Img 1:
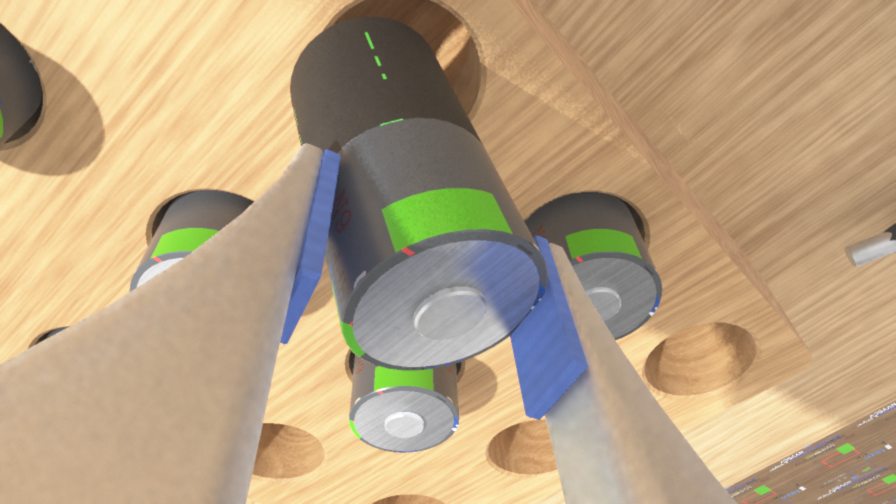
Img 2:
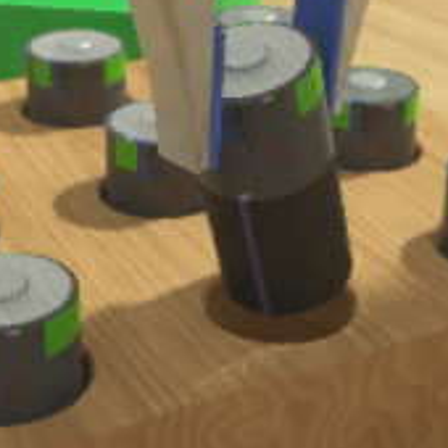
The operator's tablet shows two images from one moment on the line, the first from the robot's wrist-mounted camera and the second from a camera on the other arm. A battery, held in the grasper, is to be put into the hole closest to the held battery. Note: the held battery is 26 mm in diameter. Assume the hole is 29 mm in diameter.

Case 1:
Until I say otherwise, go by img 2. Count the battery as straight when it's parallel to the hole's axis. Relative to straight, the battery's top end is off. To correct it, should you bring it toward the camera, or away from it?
away
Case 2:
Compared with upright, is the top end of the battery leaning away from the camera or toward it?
toward
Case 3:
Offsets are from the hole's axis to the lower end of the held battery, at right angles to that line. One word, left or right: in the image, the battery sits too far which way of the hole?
right
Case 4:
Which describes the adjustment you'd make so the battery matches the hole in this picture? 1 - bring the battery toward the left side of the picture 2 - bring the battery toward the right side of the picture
1
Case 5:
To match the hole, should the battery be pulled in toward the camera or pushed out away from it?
Pulled in
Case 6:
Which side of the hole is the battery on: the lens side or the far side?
the far side
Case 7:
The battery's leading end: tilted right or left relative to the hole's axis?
Right
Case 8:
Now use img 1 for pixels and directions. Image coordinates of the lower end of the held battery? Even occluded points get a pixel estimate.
[366, 87]
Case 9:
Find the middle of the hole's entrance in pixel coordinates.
[400, 79]
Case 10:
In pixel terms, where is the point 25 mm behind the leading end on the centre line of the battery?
[400, 179]
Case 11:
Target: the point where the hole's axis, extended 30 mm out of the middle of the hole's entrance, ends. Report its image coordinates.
[395, 169]
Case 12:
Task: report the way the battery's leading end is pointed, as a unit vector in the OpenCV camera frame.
[-0.28, -0.71, 0.65]
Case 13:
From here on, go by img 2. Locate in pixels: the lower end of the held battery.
[288, 270]
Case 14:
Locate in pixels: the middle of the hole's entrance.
[279, 300]
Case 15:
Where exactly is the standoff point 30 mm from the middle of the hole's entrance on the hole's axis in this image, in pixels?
[285, 160]
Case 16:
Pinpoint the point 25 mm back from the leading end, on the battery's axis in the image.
[267, 171]
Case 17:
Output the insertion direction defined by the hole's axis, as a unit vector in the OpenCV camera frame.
[-0.03, 0.92, 0.40]
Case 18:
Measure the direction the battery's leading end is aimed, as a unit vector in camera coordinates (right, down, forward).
[0.17, 0.80, 0.57]
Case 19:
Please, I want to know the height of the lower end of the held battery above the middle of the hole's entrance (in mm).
3.6
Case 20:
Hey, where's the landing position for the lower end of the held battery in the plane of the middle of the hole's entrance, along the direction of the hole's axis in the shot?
[287, 286]
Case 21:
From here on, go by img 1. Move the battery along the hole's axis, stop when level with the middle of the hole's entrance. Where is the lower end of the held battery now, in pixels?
[367, 79]
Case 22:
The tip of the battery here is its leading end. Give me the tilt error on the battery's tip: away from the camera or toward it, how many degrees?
Toward the camera, 6°
